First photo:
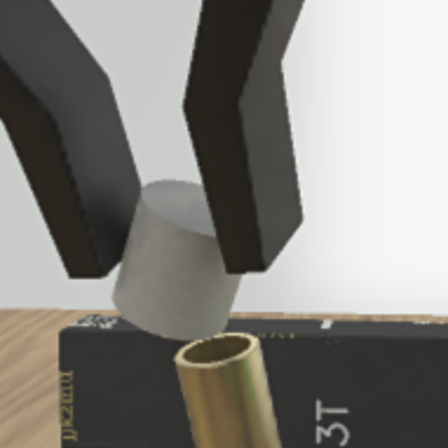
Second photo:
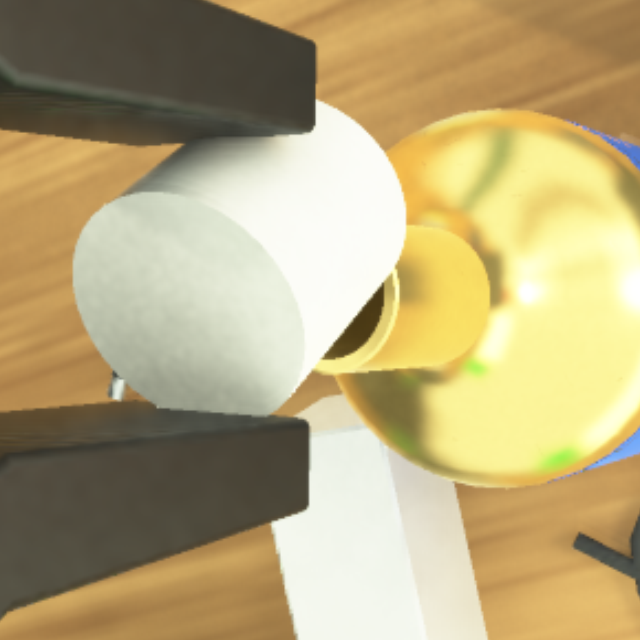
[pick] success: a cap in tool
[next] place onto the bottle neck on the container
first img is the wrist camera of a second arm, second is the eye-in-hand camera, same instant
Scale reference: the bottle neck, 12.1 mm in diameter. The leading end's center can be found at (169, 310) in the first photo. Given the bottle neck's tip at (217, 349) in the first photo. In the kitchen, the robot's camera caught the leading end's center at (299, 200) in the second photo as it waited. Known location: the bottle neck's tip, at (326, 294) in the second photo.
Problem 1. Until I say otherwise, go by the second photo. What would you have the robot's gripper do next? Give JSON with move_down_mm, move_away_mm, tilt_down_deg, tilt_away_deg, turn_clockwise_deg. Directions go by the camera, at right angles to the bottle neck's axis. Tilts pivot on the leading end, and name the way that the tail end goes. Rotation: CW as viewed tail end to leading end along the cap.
{"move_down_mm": 6.7, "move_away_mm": 0.6, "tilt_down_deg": -29, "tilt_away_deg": 5, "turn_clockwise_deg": 0}
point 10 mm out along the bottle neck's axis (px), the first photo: (202, 283)
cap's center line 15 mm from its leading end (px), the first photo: (197, 218)
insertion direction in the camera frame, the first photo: [0.14, 0.92, 0.36]
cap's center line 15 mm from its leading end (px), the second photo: (197, 301)
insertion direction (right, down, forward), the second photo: [0.55, 0.01, 0.84]
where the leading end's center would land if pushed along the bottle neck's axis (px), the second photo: (339, 206)
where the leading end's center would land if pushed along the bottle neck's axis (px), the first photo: (178, 347)
